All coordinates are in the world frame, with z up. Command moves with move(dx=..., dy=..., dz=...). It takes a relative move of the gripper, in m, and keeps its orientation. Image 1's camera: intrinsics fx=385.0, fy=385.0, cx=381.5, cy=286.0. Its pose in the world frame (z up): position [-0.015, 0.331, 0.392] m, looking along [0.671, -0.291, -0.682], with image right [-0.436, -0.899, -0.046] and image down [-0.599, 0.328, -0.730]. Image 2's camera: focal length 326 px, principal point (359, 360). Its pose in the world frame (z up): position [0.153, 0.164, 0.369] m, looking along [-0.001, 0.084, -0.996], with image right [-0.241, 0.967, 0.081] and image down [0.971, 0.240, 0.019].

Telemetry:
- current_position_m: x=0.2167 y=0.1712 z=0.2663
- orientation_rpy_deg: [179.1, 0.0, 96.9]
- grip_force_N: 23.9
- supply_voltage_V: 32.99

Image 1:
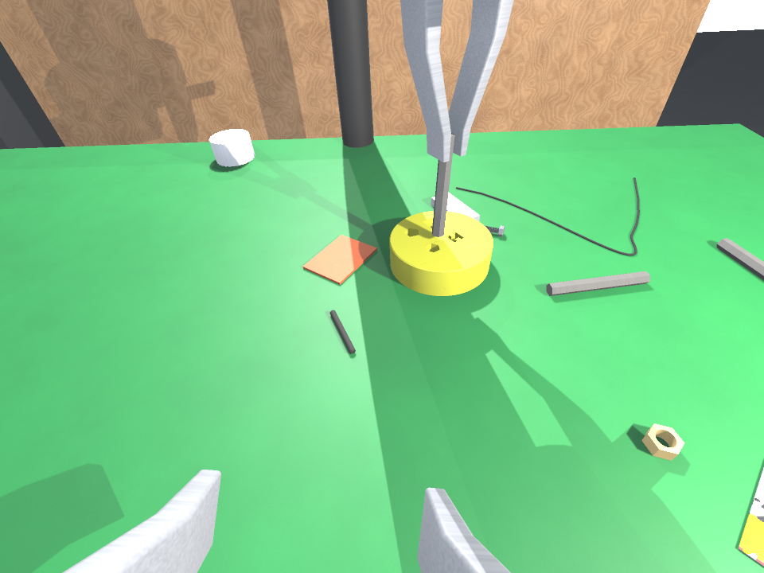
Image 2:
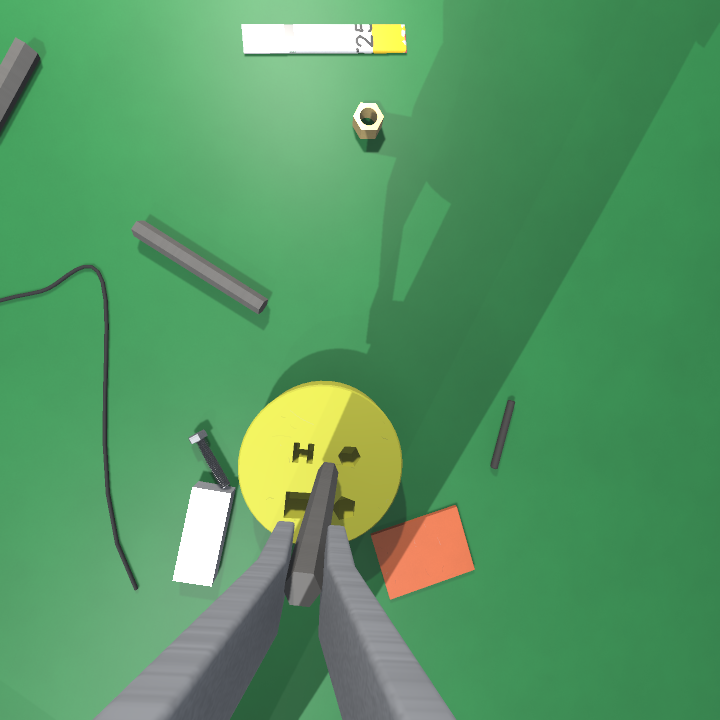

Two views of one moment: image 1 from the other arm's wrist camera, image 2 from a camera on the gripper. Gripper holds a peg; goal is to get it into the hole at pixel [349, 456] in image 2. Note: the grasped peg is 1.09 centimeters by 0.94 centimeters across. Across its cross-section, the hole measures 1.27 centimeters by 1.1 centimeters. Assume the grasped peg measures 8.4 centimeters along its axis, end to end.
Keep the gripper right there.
move(dx=0.0000, dy=0.0000, dz=0.0000)
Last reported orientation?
[179.1, 0.0, 96.9]
